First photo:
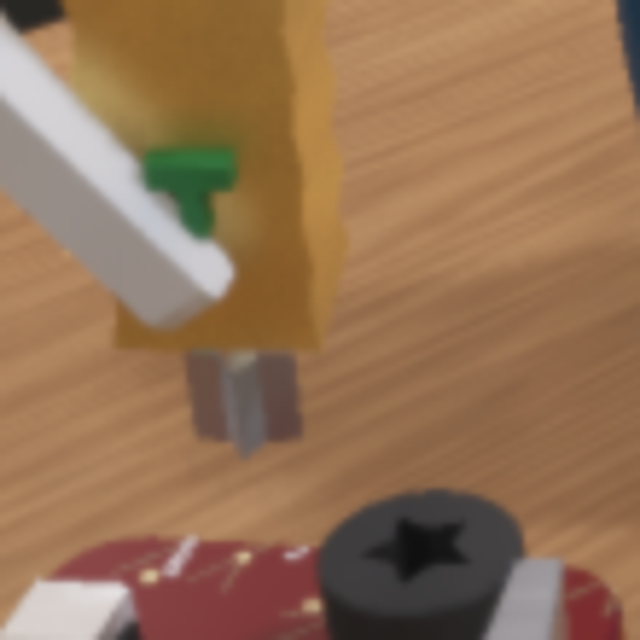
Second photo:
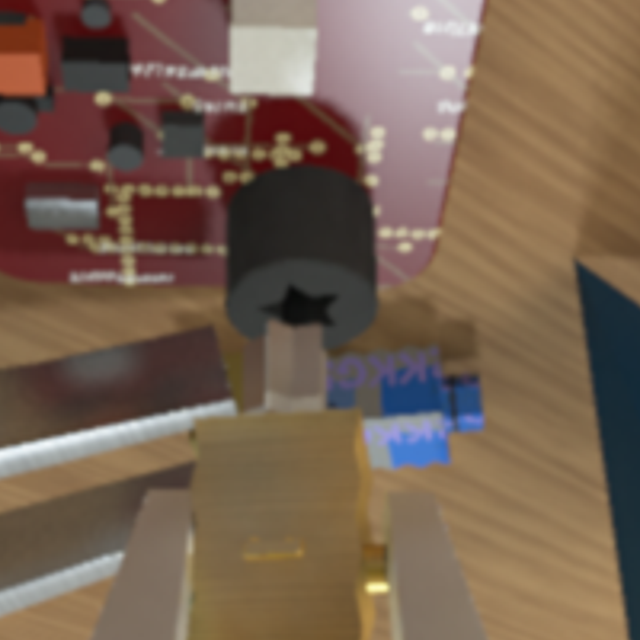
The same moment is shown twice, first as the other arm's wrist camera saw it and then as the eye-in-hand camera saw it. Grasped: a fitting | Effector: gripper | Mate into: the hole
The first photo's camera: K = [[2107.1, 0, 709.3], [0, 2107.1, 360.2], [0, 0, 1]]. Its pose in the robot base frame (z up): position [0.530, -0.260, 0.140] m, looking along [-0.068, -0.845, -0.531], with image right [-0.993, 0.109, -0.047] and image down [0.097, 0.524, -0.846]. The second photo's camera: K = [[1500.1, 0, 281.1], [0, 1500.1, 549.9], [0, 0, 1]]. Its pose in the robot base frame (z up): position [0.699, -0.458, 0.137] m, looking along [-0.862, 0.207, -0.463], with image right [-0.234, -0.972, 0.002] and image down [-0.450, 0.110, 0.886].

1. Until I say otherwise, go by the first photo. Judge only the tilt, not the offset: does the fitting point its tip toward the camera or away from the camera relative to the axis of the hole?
away

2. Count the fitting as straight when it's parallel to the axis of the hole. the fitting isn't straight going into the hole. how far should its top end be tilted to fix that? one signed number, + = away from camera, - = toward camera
+2°

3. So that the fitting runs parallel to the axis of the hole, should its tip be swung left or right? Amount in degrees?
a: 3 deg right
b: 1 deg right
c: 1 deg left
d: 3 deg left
a

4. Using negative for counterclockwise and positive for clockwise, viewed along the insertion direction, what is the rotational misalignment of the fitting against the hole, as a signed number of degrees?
-10°
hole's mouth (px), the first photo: (419, 547)
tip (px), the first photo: (252, 429)
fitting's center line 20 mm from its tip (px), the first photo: (229, 240)
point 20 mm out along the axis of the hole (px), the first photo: (392, 370)
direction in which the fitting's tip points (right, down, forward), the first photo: [-0.02, 0.84, 0.55]
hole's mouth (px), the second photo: (301, 309)
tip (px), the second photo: (288, 340)
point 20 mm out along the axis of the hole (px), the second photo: (302, 442)
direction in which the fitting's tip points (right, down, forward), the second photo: [0.01, -0.92, 0.40]
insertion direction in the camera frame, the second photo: [0.00, -0.89, 0.46]
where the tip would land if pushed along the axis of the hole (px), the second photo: (287, 242)
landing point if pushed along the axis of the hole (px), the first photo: (277, 554)

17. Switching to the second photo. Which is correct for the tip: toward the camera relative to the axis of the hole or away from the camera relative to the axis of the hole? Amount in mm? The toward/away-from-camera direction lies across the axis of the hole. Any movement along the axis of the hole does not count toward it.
toward, 13.5 mm
